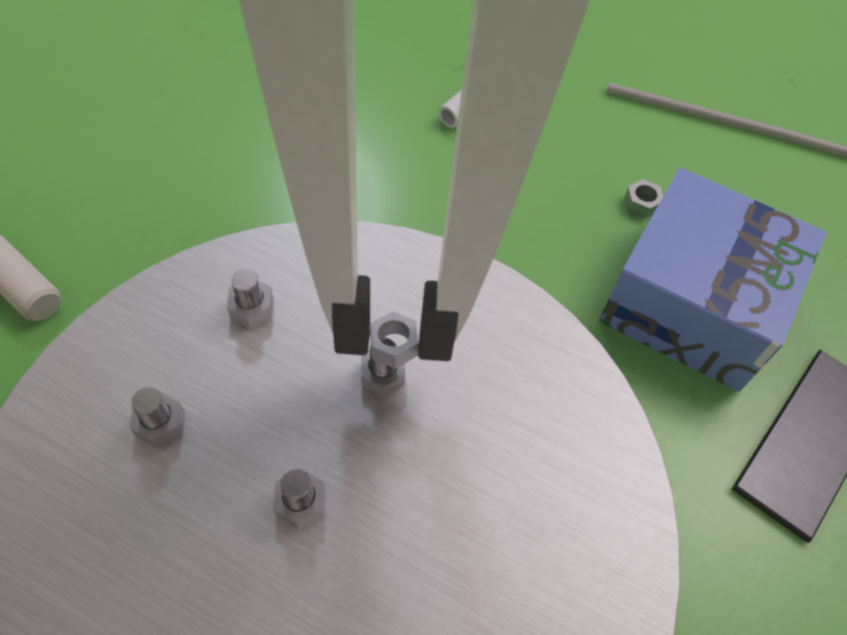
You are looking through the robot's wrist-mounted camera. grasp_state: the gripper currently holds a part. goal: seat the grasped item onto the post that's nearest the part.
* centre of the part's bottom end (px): x=394, y=347
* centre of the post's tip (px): x=383, y=348
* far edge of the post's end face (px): x=383, y=336
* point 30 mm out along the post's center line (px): x=384, y=266
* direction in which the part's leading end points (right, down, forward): [0.00, 0.59, 0.81]
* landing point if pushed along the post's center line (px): x=394, y=350
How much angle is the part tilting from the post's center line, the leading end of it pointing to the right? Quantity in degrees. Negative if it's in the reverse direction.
3
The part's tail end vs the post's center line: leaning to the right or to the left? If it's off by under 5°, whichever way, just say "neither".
neither
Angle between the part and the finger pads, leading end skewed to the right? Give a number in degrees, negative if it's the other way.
3
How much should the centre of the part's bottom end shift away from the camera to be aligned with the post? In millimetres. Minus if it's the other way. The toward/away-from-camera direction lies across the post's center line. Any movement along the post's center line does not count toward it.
0.5
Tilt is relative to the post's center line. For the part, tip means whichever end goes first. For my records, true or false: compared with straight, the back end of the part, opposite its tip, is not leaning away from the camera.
False
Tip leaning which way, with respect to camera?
Toward the camera.
